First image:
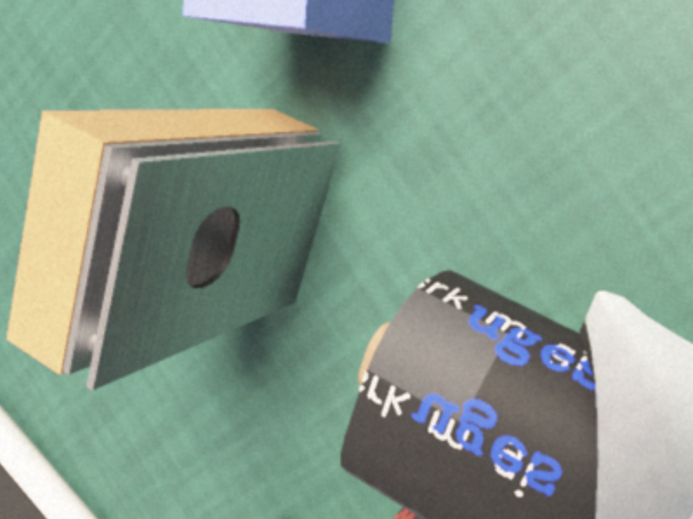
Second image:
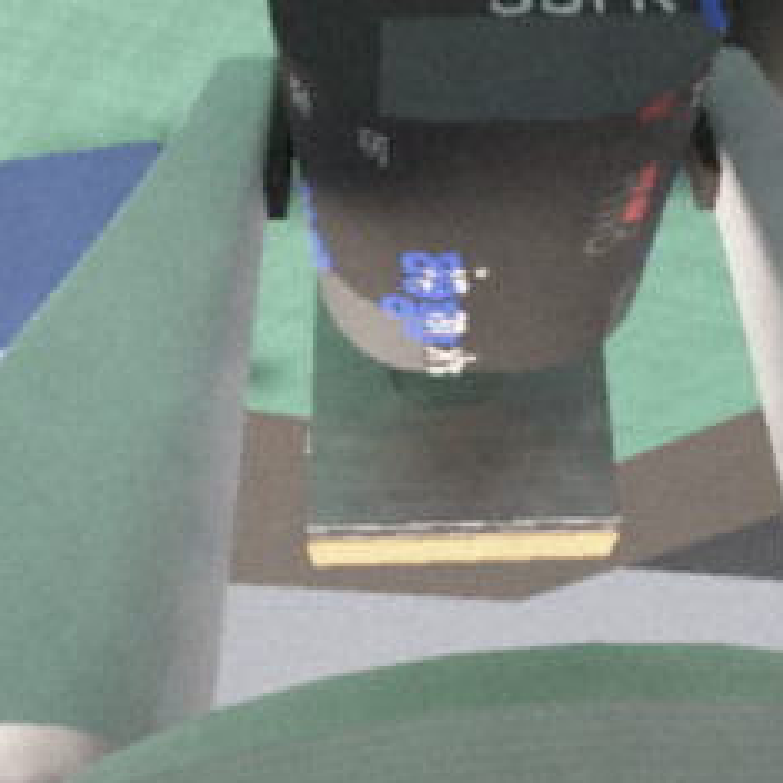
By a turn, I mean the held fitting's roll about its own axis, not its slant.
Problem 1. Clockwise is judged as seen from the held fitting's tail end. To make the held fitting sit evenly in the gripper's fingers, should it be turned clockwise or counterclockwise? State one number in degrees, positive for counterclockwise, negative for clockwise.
0.0
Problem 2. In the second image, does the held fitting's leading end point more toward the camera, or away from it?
away
